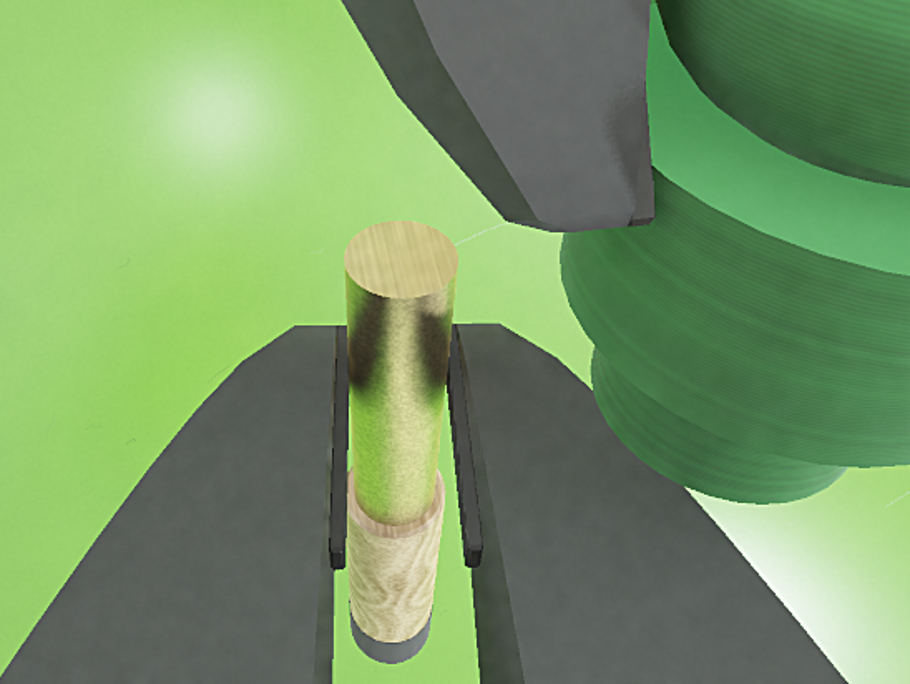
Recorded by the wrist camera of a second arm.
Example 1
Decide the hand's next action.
Move the grasped part 33.2 mm left and 8.9 mm farther from the camera. Then guide it straight on.

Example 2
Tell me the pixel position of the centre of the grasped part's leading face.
(718,390)

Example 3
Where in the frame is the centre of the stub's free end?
(401,257)

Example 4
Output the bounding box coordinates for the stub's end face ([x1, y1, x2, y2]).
[344, 220, 458, 298]

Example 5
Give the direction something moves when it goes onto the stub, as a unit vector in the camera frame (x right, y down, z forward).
[0.00, 0.71, 0.71]

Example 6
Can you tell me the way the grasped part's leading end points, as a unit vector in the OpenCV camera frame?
[0.02, 0.70, 0.72]

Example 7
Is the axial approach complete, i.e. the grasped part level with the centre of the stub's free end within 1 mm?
Yes

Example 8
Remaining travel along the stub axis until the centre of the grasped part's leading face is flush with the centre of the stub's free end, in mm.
0.8 mm

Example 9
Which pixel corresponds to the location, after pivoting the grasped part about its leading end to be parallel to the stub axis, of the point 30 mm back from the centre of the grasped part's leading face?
(868,103)

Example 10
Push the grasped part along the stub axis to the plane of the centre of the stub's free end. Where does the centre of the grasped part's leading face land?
(715,395)
